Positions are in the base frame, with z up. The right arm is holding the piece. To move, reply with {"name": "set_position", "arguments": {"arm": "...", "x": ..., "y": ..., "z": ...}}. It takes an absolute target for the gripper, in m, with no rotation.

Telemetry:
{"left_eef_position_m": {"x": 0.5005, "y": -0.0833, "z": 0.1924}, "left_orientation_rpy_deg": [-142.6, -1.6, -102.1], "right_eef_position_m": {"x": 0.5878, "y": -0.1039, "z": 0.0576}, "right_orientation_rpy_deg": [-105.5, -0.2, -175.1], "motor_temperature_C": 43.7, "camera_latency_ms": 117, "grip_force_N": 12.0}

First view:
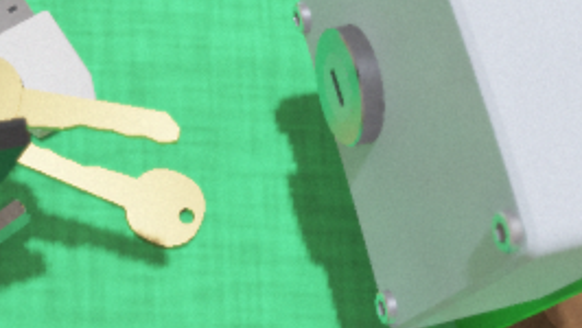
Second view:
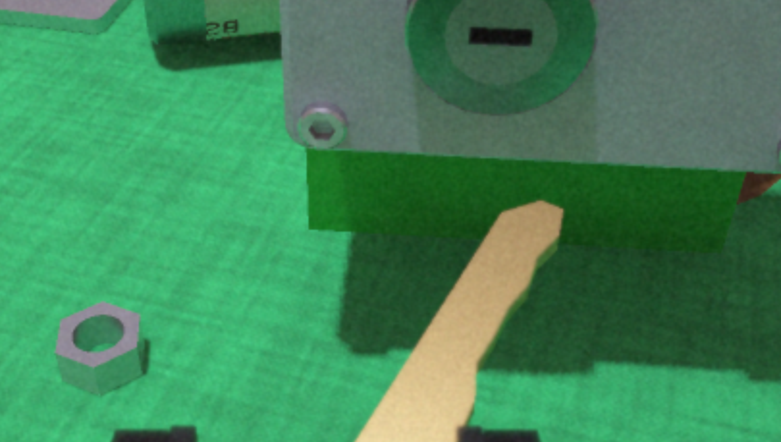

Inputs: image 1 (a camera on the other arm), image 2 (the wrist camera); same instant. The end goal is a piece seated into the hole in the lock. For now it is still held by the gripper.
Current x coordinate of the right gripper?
0.5878
